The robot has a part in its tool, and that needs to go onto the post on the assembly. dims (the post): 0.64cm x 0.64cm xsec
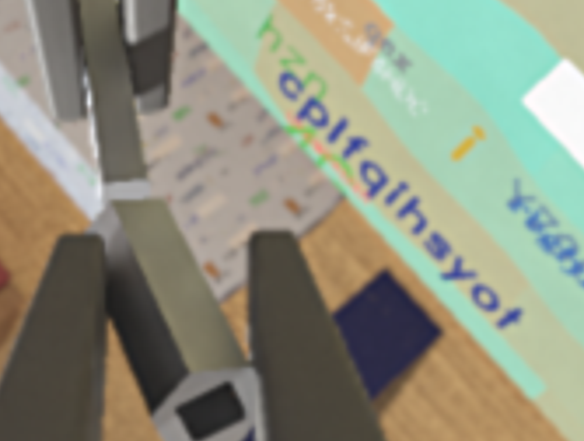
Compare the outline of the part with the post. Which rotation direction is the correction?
Clockwise
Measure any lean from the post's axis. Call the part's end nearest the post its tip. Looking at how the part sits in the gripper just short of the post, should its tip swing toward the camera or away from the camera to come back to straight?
Its tip should swing 4.5° toward the camera.
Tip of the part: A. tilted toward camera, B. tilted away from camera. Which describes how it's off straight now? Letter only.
B
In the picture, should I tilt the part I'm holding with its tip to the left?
No
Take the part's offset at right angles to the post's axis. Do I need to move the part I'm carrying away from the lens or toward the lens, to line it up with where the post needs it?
I need to move it away from the lens.
